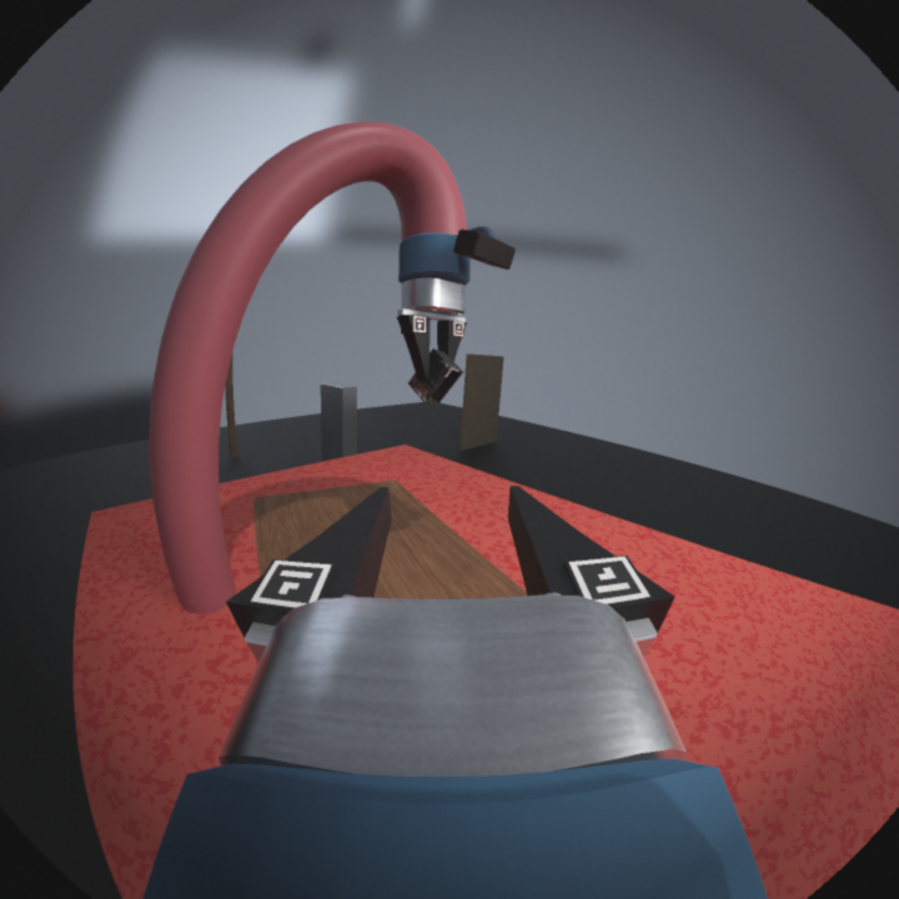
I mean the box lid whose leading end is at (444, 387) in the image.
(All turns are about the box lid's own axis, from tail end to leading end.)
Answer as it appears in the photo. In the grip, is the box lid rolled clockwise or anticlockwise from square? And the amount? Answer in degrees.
14° clockwise
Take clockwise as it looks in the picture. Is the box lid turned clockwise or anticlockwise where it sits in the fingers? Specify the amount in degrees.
14° clockwise
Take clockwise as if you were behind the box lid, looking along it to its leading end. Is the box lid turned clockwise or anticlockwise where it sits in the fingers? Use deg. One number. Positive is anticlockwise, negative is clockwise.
14
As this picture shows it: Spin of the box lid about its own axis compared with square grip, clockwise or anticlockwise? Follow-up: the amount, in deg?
14° clockwise
